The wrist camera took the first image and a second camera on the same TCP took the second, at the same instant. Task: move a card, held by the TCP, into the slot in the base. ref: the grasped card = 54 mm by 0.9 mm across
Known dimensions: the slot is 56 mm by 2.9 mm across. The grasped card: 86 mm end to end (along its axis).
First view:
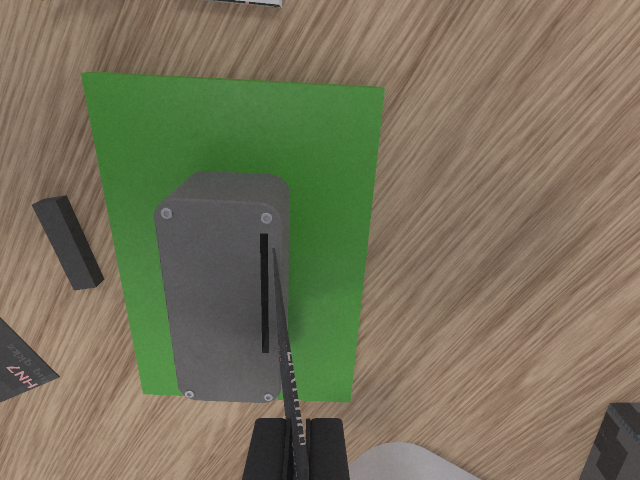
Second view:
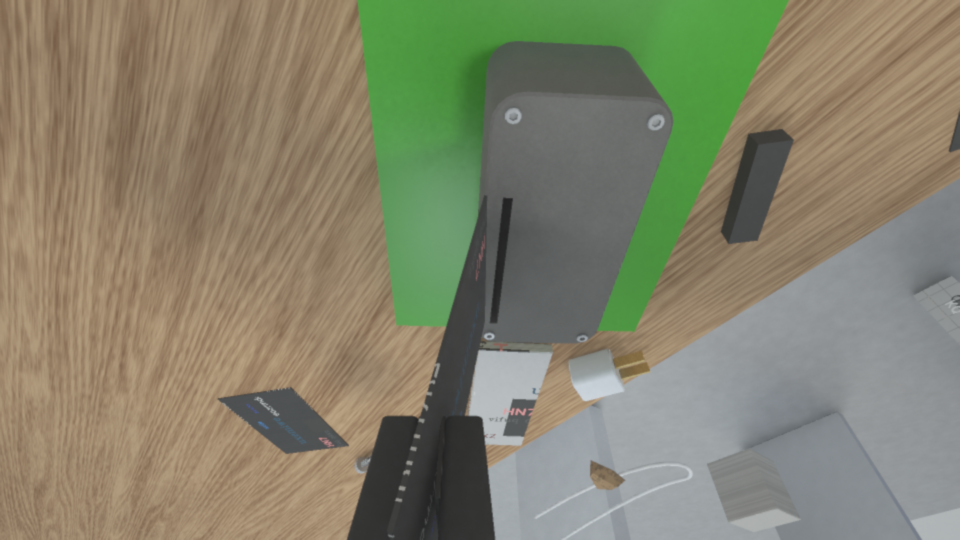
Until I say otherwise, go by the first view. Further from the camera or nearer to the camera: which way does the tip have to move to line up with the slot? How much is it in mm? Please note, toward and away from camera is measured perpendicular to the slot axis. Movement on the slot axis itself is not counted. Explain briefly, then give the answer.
The first view: tip at [277, 308], slot at [264, 297]
The second view: tip at [484, 266], slot at [499, 268]
Let g be the gap along the axis, d the offset away from the first view's camera, and s the offset to the right in the first view
s ≈ 5.7 mm
In the first view it looks 3.2 mm out along the axis: 0.56 g + 0.83 d - 0.03 s = 3.2
In the second view it looks -1.1 mm out along the axis: 0.69 g - 0.69 d - 0.22 s = -1.1
Solving: g = 2.6 mm, d = 2.3 mm
So: 2.3 mm nearer
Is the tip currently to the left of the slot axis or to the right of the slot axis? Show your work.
Tip at [277, 308], slot at [264, 297]
Gap along the axis ≈ 2.5 mm
Pushed straight in, it lands at [277, 305]
Its miss has a component of 14.4 px to the right
Scale that way ≈ 2.51 px/mm
Offset = 14.4 / 2.51 = 5.7 mm
So: right
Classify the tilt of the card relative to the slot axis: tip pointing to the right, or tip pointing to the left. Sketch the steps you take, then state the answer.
Tip at [277, 308]
50 mm back along its center line: [290, 410]
If it were straight, that would be at [258, 412]
The difference has a component of 31.1 px to the right
At about 3.55 px/mm, that's 31.1 / 3.55 = 8.8 mm
Its back end leans asin(8.8 / 50) = 10° that way, so its tip points to the left
So: left
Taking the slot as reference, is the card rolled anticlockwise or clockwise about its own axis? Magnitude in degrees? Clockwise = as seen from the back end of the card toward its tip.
3° anticlockwise
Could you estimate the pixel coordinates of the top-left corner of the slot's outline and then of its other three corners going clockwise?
[259, 233], [267, 233], [269, 353], [262, 352]
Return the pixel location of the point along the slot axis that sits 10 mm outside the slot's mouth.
[261, 312]
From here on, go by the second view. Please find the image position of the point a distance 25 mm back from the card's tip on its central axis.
[470, 326]
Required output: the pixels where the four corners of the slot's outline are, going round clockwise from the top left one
[502, 197], [513, 198], [497, 323], [489, 323]
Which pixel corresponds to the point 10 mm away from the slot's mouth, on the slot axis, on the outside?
[501, 290]
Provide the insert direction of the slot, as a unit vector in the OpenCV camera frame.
[-0.01, -0.70, 0.72]
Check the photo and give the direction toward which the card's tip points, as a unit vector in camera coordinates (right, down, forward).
[0.17, -0.68, 0.71]
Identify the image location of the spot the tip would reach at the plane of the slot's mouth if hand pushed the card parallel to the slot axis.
[484, 260]
